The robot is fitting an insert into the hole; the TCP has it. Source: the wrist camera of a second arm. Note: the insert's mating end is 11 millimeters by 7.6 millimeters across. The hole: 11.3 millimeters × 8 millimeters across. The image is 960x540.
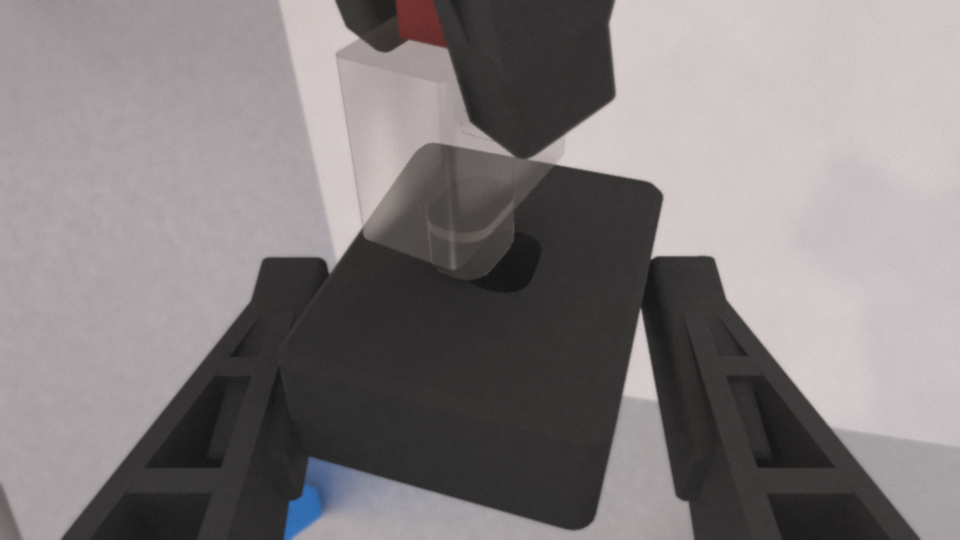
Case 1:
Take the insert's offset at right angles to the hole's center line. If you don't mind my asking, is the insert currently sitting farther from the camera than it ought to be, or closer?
farther
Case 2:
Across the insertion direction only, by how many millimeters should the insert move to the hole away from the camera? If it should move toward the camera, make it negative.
-1.1 mm
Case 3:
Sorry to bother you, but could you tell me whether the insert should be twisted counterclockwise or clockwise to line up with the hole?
Counterclockwise
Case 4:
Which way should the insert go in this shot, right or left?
It should go right.
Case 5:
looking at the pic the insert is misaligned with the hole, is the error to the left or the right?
to the left
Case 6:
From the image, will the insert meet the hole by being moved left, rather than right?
No
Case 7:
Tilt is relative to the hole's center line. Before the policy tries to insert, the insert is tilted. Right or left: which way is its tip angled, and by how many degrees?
Right, 3 degrees
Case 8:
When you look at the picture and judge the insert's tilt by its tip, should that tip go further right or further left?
The tip should go further left.
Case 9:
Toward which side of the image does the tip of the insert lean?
Right
